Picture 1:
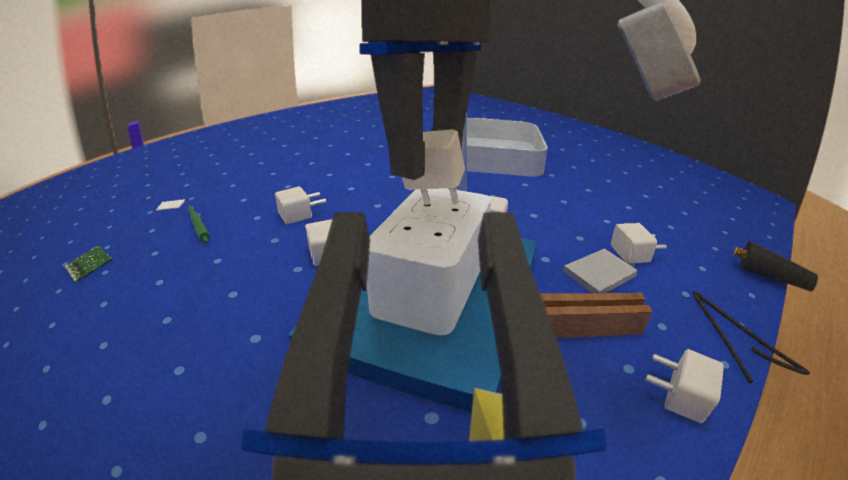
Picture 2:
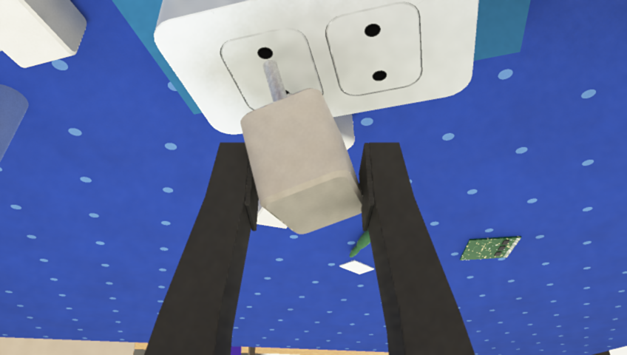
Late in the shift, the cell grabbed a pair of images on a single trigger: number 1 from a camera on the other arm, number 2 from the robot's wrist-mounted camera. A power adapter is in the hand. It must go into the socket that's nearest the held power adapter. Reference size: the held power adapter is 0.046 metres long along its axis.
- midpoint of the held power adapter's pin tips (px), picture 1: (441, 203)
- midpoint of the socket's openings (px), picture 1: (441, 207)
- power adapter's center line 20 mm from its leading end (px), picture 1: (434, 176)
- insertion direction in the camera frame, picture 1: [-0.01, 0.86, 0.52]
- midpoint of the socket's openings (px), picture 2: (274, 74)
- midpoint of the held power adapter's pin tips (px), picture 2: (279, 81)
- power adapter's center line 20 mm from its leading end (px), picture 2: (295, 132)
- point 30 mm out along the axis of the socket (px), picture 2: (272, 148)
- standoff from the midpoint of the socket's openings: 4.2 mm
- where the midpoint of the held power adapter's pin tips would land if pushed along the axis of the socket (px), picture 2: (280, 71)
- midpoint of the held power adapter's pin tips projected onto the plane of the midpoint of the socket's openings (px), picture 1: (441, 209)
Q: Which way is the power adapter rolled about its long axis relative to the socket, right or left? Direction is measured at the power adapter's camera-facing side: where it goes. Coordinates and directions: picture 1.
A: right
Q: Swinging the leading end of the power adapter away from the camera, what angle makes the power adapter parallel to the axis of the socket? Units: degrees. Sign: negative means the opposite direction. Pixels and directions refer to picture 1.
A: -9
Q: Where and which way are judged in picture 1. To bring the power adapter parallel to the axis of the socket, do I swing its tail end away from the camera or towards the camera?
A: away
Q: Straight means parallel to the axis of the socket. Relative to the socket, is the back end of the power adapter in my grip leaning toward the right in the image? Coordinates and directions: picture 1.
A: No
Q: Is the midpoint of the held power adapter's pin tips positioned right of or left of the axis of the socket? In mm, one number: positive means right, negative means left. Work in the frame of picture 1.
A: 0.2
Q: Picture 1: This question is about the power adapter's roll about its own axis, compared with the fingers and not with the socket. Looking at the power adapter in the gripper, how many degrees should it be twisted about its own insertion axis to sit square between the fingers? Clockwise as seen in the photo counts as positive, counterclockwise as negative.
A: 16°
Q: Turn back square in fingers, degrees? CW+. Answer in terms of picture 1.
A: +16°
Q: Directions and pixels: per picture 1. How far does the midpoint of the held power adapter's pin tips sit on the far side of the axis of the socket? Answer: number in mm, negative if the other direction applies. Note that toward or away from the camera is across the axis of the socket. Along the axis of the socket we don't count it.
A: -2.3
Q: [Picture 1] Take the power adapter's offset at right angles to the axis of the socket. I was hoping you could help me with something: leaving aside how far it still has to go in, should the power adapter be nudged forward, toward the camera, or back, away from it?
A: back
